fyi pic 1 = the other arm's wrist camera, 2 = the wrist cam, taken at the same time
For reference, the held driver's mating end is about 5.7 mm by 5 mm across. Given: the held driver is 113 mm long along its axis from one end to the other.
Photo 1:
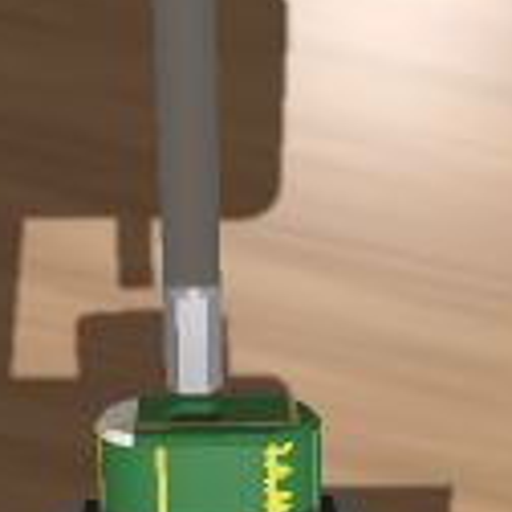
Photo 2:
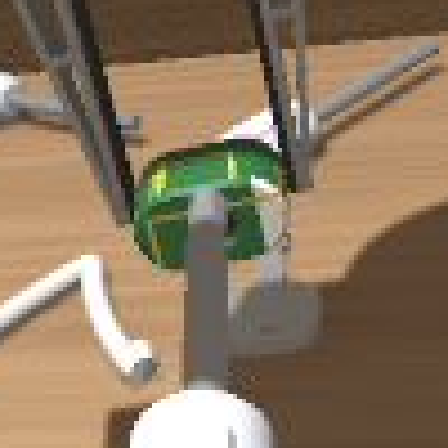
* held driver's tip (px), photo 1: [194, 389]
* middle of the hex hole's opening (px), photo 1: [196, 413]
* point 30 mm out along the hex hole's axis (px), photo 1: [190, 134]
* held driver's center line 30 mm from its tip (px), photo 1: [186, 85]
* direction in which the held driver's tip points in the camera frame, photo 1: [0.01, 0.95, 0.30]
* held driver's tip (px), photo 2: [207, 200]
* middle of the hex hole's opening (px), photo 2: [219, 228]
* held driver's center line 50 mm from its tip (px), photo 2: [204, 388]
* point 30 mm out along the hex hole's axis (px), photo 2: [218, 328]
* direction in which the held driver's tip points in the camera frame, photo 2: [0.00, -0.58, 0.82]
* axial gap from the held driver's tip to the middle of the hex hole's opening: 5.4 mm
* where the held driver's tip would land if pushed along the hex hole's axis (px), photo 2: [208, 184]
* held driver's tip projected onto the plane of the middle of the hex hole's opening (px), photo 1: [195, 439]

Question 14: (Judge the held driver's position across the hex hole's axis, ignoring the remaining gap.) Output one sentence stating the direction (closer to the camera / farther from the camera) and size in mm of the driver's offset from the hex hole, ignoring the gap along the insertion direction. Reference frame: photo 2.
The driver is 7.5 mm closer to the camera.

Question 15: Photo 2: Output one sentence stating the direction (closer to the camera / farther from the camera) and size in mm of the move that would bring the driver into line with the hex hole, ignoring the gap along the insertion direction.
Move it 7.5 mm farther from the camera.

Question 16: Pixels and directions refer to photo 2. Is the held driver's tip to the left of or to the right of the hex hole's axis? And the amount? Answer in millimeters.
left, 1.9 mm

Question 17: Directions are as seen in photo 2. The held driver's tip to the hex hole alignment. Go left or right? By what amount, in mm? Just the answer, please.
right, 1.9 mm

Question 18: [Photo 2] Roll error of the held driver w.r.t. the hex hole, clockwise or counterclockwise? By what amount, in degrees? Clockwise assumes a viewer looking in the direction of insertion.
Unclear from this view: somewhere between 17° clockwise and 15° counterclockwise. A closer look or another angle would help.

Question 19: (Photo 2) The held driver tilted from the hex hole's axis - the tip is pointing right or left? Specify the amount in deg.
0°
